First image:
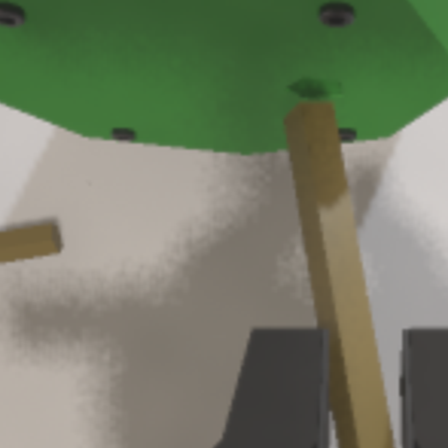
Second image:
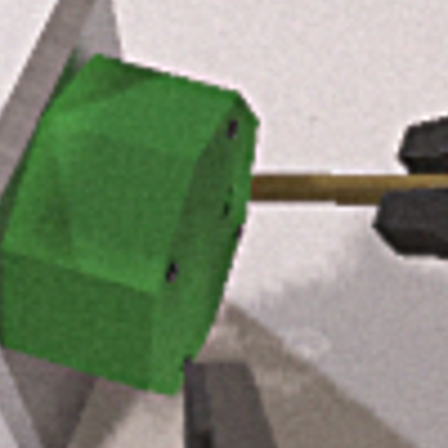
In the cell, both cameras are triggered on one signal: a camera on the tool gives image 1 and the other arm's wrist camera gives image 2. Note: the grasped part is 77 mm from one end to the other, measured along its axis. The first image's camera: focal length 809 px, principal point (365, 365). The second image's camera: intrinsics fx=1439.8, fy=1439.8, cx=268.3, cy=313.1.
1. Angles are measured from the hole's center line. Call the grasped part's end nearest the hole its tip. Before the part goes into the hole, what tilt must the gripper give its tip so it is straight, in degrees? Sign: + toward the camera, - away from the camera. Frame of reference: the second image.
+5.6°

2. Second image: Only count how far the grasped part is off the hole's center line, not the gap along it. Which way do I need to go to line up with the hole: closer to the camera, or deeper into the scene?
Deeper into the scene.

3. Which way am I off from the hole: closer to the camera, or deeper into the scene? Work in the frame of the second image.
Closer to the camera.

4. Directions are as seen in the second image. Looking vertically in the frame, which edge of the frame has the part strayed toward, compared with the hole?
The top edge

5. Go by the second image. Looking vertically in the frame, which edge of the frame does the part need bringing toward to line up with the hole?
The bottom edge

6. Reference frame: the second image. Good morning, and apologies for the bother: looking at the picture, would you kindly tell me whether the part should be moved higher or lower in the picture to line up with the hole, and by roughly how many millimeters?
Lower, by 4.2 mm

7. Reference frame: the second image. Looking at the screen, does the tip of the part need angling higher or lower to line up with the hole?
Higher
